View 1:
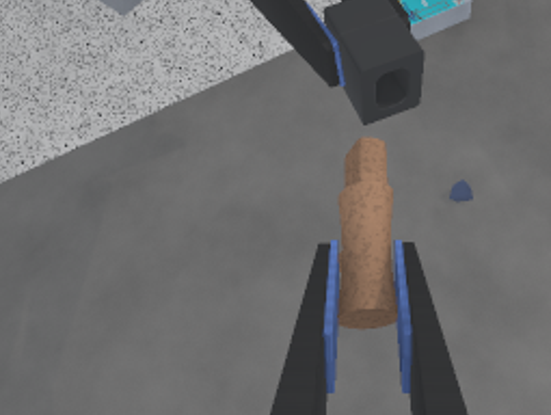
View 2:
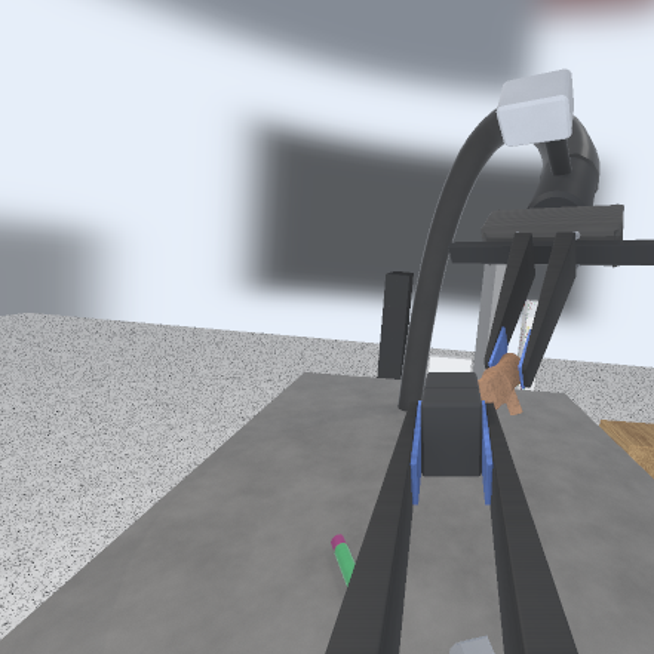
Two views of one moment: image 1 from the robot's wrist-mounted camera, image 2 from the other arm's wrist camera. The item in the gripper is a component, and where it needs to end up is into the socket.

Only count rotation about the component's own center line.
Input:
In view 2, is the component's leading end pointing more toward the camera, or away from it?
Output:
toward
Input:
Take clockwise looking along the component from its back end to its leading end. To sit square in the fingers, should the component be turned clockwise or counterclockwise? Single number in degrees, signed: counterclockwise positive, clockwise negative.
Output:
23
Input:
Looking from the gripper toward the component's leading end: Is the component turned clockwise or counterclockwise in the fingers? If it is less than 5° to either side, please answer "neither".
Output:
clockwise
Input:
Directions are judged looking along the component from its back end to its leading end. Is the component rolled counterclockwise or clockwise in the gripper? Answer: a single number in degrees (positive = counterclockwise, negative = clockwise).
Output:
-23
